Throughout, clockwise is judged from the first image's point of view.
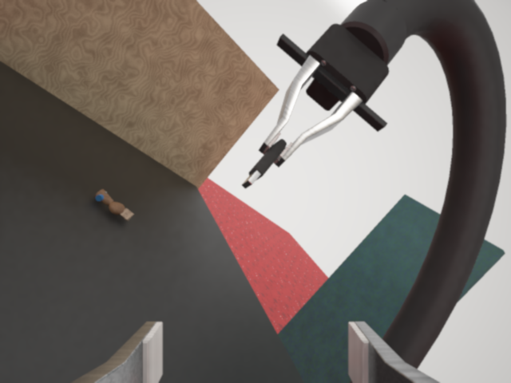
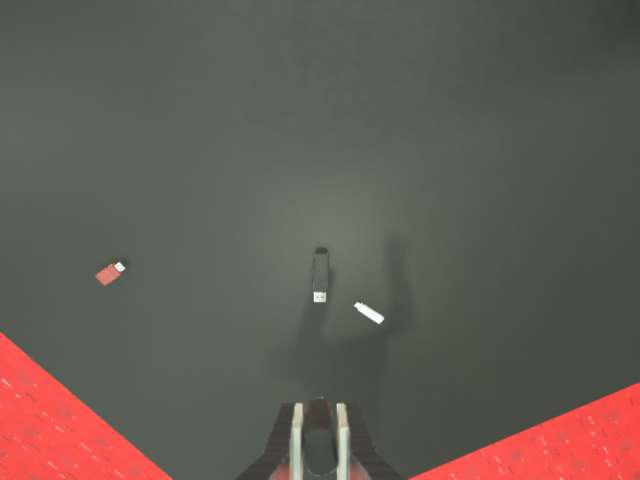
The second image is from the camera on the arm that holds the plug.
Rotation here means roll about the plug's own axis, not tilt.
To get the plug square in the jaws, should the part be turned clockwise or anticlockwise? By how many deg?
anticlockwise, 9°

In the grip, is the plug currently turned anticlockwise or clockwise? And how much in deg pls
clockwise, 9°
